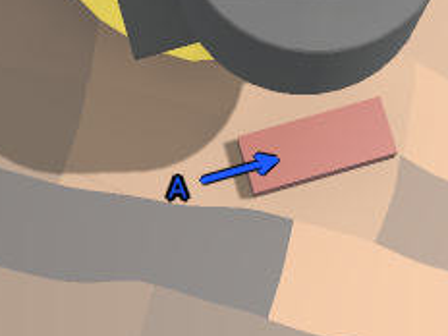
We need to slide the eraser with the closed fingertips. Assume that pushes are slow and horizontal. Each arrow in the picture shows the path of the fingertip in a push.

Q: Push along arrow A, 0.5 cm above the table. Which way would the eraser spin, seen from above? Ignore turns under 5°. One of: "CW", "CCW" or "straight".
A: straight
